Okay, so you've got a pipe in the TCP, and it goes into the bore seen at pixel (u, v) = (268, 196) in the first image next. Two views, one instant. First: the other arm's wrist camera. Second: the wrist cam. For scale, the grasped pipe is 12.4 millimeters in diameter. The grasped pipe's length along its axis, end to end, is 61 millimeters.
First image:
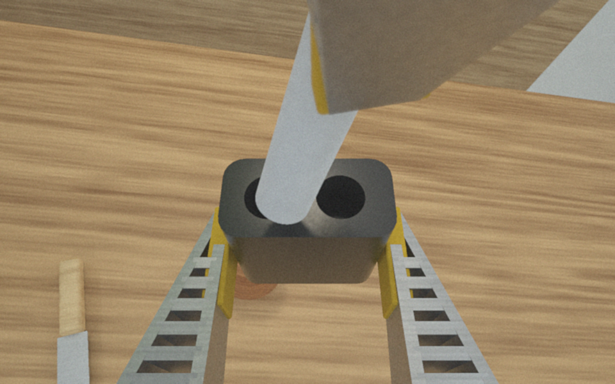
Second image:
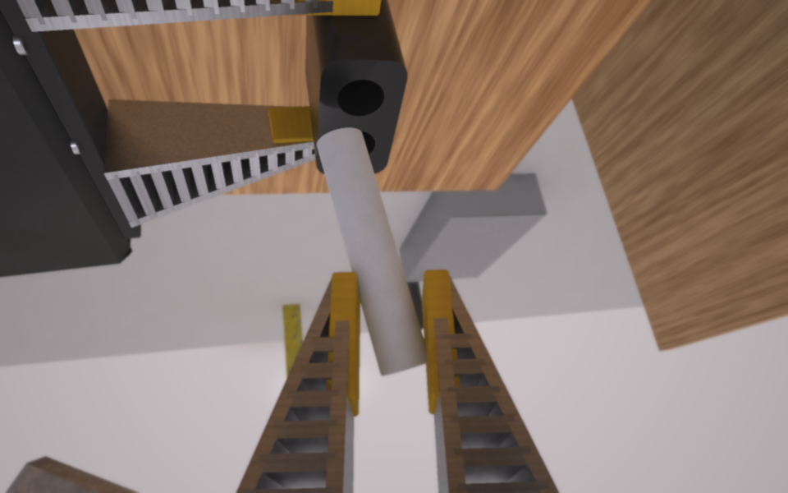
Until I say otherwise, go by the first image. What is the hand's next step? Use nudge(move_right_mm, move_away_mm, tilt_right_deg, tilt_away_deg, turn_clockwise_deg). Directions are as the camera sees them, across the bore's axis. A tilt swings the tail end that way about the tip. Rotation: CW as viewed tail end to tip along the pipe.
nudge(-3.2, 7.4, -18, -7, 0)
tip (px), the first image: [282, 200]
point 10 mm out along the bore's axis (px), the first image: [265, 176]
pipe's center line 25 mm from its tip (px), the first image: [315, 117]
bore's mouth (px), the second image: [361, 98]
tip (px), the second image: [339, 139]
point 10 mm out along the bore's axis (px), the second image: [366, 125]
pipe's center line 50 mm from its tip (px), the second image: [392, 322]
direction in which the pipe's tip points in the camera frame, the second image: [-0.28, -0.94, 0.20]
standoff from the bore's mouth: 11 mm
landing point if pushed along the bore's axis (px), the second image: [335, 110]
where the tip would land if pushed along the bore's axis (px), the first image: [285, 220]
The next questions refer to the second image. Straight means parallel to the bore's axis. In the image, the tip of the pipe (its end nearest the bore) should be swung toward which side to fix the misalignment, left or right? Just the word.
right
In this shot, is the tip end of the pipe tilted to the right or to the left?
It's tilted to the left.
